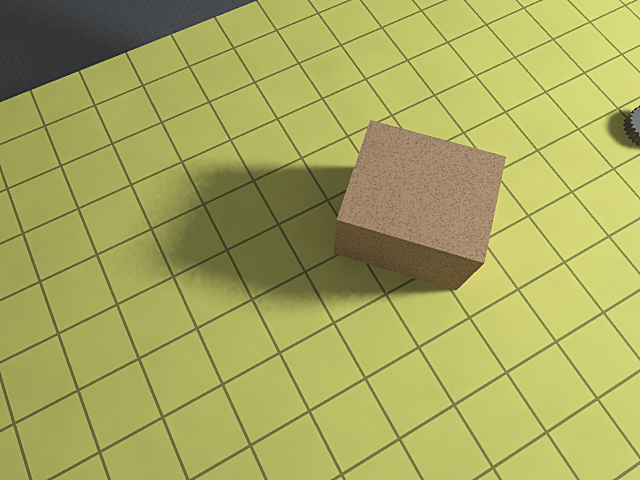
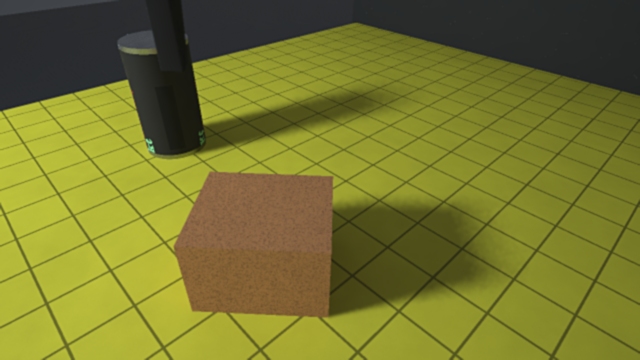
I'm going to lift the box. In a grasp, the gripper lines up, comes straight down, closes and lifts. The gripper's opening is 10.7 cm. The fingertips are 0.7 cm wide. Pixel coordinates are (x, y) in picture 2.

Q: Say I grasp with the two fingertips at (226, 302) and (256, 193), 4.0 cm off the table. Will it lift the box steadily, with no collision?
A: Yes.
